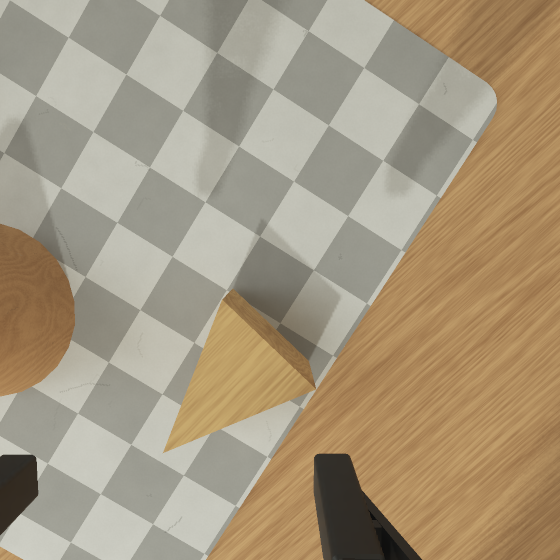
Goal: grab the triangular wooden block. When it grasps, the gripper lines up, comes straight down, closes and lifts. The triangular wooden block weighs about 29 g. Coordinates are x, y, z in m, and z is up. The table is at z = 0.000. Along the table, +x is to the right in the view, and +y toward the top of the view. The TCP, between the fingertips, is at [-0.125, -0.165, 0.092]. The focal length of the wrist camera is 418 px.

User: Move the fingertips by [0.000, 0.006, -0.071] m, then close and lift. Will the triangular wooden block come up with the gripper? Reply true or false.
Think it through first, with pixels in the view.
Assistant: Open fingertips: [140, 362] and [299, 361]
Their height above the table: 0.021 m
Way in: a finger hits the triangular wooden block at [302, 385].
Answer: false
